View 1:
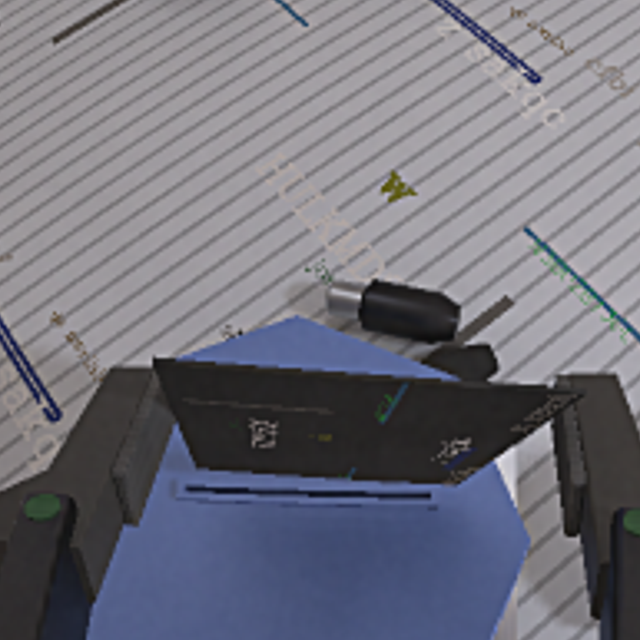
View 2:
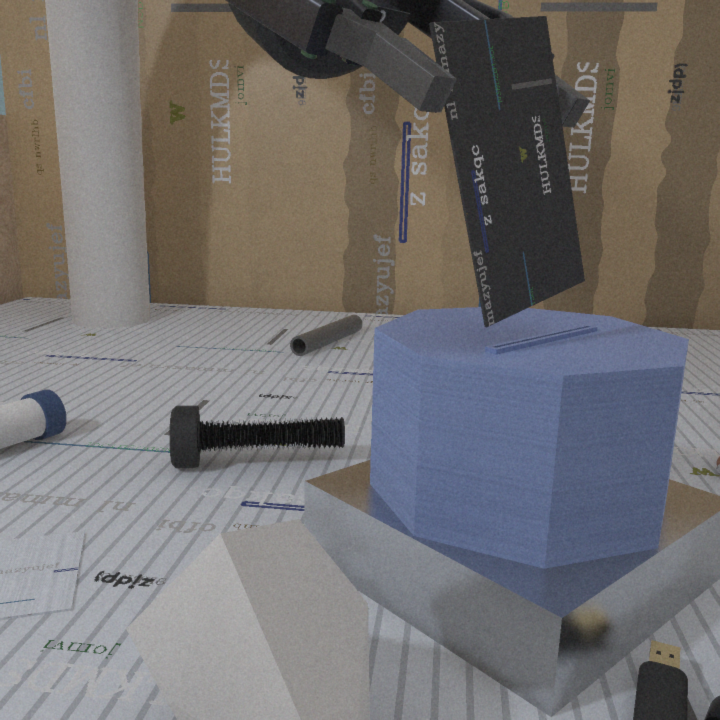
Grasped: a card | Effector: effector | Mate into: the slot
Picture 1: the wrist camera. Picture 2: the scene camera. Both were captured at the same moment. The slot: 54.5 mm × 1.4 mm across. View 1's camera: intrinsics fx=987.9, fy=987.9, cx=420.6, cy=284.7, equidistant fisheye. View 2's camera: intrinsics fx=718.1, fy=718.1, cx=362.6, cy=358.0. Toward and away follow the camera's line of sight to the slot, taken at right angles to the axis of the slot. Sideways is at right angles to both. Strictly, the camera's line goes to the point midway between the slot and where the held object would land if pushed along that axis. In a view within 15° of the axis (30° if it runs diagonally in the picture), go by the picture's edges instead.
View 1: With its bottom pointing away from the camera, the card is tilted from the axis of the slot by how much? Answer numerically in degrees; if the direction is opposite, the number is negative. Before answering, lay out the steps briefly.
Bottom at [327, 476]
50 mm back along its center line: [348, 431]
If it were straight, that would be at [294, 380]
The difference has a component of 64.0 px toward the camera
At about 5.84 px/mm, that's 64.0 / 5.84 = 11.0 mm
Its back end leans asin(11.0 / 50) = 13° that way, so its bottom points away from the camera
Final answer: 13
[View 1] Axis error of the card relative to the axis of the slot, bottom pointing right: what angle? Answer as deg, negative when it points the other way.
-6
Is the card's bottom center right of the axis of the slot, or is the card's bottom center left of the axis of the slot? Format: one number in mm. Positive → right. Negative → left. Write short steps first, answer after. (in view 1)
Bottom at [327, 476], slot at [305, 493]
Gap along the axis ≈ 11.8 mm
Pushed straight in, it lands at [333, 493]
Its miss has a component of 26.1 px right
Scale that way ≈ 4.59 px/mm
Offset = 26.1 / 4.59 = 5.7 mm
Final answer: 5.7
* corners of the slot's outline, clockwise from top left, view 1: [188, 485], [427, 492], [427, 498], [187, 492]
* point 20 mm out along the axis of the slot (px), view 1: [292, 464]
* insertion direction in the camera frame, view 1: [0.02, 0.48, 0.88]
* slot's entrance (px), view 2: [545, 335]
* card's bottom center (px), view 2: [538, 302]
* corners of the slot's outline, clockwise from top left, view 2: [493, 346], [586, 326], [590, 326], [497, 347]
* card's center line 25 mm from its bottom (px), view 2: [525, 225]
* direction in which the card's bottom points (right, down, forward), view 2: [0.22, 0.95, 0.24]
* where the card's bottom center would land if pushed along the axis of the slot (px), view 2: [535, 338]
